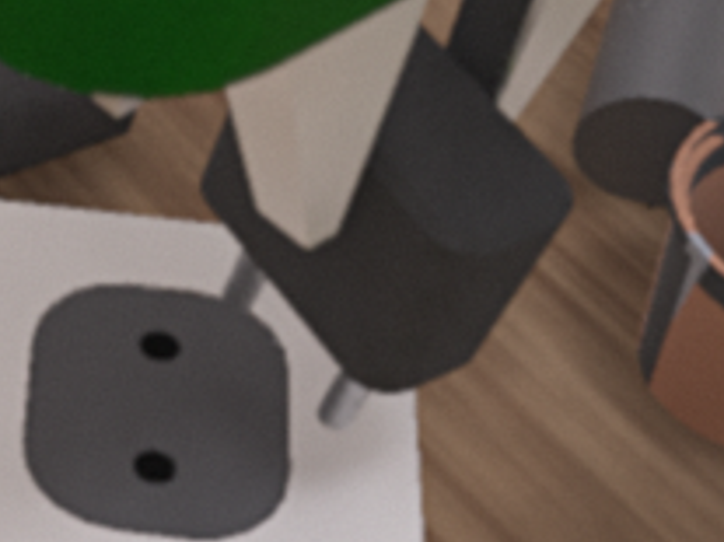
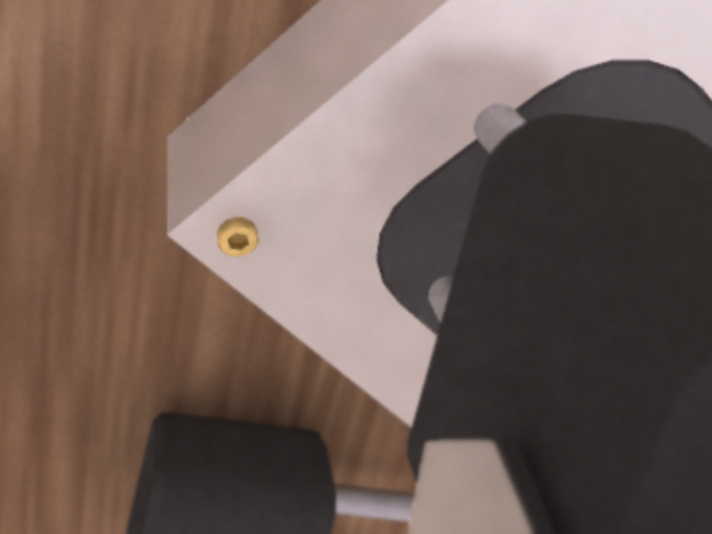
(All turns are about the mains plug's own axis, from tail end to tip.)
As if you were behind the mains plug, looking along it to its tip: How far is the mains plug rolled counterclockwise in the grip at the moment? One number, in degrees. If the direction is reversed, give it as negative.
-7

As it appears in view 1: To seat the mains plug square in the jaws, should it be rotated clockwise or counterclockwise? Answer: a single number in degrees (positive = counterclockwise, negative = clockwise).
7
